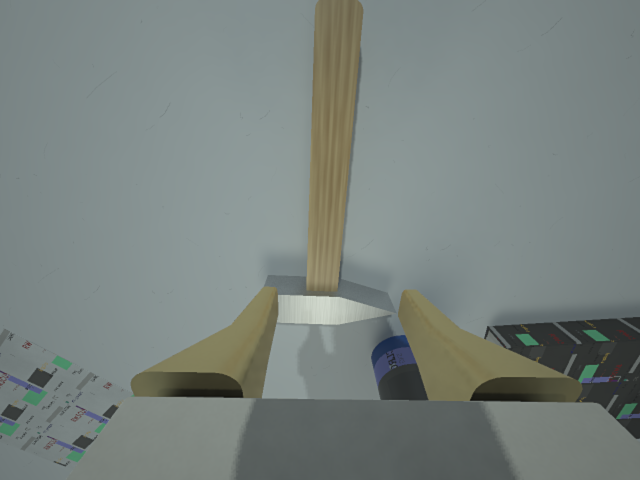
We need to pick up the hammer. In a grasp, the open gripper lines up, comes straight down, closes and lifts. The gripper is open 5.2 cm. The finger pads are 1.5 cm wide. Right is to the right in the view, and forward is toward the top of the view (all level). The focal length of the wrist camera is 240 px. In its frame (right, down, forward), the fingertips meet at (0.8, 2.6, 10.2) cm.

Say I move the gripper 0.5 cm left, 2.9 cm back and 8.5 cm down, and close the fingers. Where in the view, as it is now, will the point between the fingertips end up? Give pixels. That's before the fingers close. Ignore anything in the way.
(323, 264)

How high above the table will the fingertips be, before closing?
1.4 cm

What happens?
It's held firmly, and lifts cleanly.

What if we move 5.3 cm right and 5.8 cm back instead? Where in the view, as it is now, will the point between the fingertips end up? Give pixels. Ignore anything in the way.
(437, 391)

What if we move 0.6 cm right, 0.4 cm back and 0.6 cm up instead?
(354, 318)

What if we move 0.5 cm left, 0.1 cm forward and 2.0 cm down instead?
(326, 275)

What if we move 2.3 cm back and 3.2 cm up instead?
(344, 416)

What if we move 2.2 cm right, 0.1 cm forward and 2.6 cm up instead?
(411, 350)

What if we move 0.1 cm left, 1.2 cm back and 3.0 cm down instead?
(331, 285)

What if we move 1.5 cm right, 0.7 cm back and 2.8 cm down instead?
(363, 279)
